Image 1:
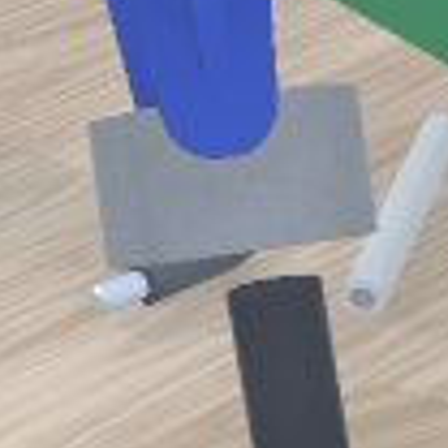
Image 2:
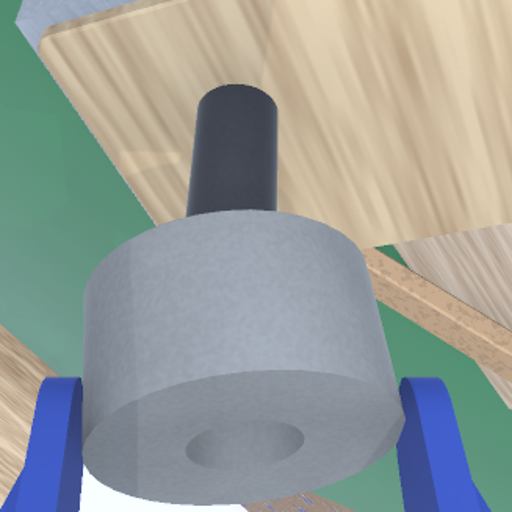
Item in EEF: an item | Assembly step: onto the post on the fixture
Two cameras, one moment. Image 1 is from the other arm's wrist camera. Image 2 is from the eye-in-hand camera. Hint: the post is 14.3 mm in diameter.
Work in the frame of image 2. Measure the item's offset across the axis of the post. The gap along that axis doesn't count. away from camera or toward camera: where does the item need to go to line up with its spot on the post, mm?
away from camera, 4 mm
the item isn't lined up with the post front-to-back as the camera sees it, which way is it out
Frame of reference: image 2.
forward, toward the camera
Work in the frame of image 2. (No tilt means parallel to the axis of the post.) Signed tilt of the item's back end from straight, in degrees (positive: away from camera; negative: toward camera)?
+2°
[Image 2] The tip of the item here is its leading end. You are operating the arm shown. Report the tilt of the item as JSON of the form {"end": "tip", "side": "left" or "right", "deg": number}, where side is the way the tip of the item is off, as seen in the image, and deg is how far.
{"end": "tip", "side": "left", "deg": 9}
